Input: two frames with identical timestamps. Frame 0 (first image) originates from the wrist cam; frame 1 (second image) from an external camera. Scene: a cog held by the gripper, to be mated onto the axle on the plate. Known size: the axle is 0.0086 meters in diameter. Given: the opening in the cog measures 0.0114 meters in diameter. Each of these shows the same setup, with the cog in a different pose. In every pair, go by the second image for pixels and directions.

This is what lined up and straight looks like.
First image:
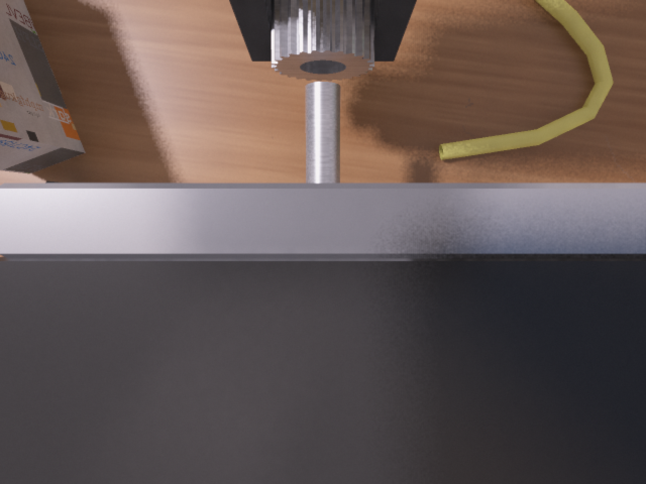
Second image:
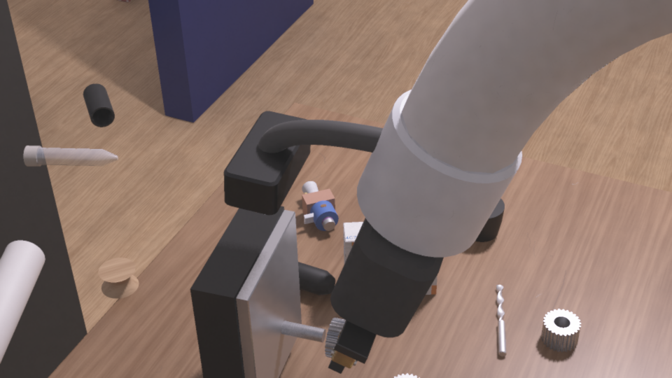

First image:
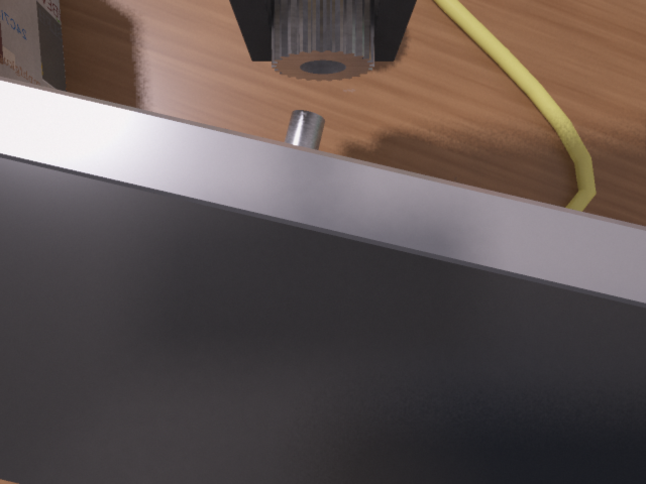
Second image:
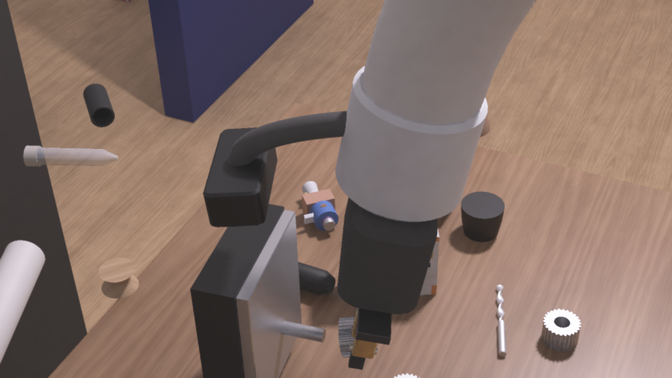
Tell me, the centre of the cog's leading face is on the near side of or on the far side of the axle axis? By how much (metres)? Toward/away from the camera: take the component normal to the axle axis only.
0.0023 m to the near side

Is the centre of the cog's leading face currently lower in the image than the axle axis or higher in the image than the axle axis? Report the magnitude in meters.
0.0011 m higher

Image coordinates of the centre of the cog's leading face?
[341, 337]

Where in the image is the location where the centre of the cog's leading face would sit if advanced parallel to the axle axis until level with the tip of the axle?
[323, 334]

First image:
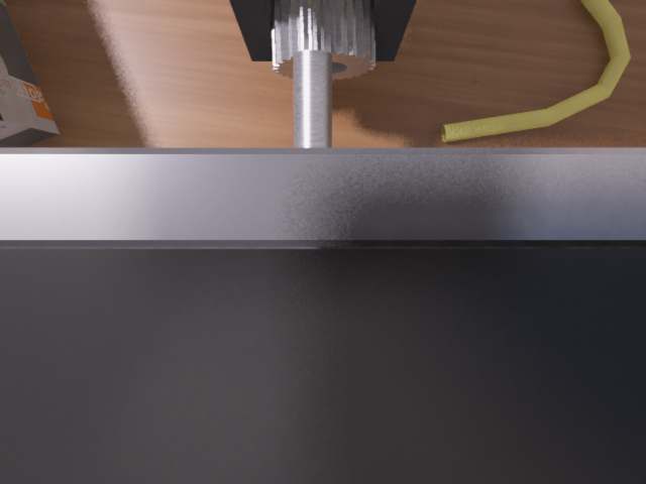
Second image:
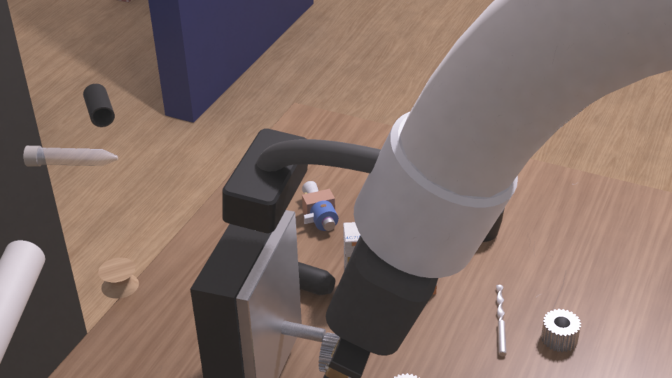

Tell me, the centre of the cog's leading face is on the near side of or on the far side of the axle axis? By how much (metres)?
0.0071 m to the far side

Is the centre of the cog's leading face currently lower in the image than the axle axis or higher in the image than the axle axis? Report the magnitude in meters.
0.0099 m lower

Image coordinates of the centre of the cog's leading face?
[323, 351]

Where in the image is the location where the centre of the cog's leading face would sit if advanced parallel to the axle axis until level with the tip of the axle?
[323, 351]

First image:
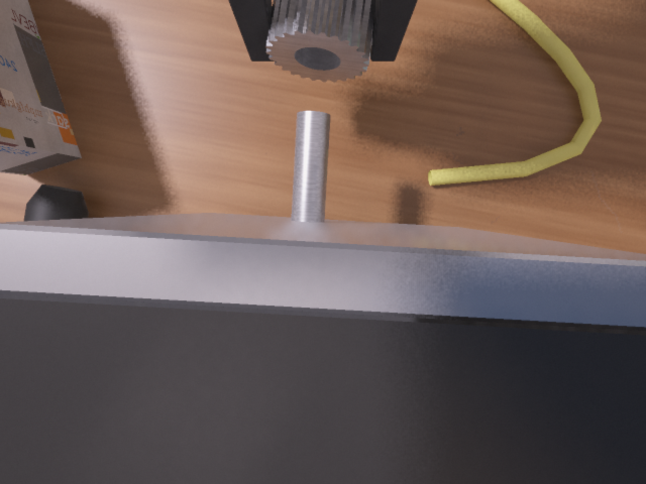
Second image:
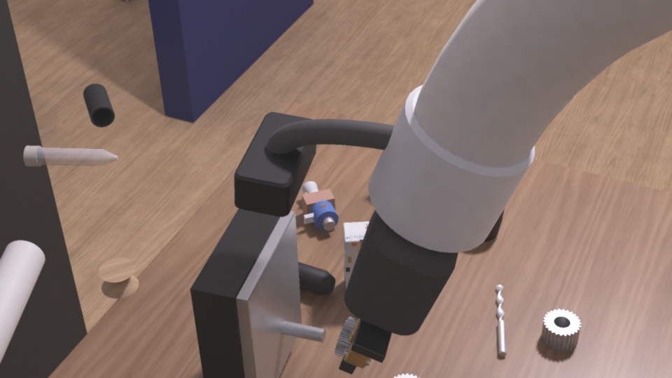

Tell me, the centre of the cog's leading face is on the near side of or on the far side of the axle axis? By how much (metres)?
0.0031 m to the near side

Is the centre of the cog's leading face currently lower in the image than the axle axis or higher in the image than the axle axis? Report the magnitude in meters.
0.0025 m higher

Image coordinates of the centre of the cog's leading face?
[342, 335]

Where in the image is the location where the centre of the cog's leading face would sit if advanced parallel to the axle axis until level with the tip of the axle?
[323, 331]

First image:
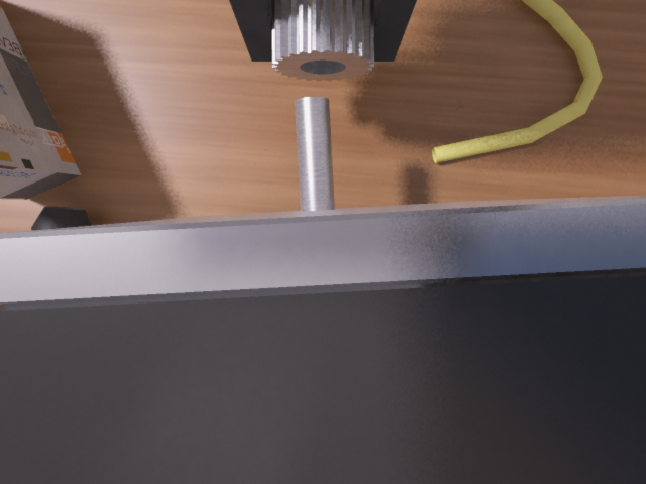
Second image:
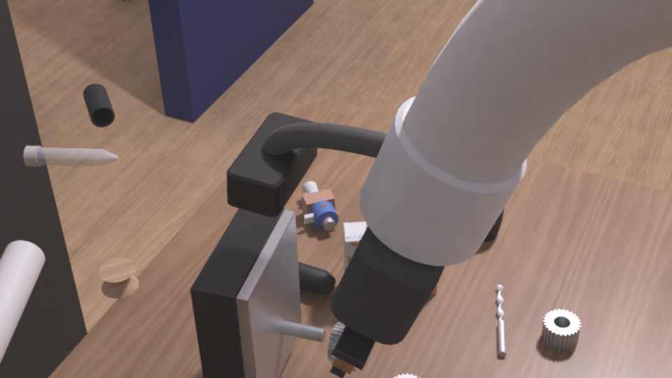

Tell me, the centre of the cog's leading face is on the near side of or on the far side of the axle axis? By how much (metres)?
0.0025 m to the near side

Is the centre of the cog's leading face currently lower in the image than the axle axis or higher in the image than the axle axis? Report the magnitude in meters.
0.0020 m lower

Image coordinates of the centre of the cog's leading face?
[334, 341]

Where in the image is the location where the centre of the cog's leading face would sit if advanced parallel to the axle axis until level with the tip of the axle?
[322, 338]
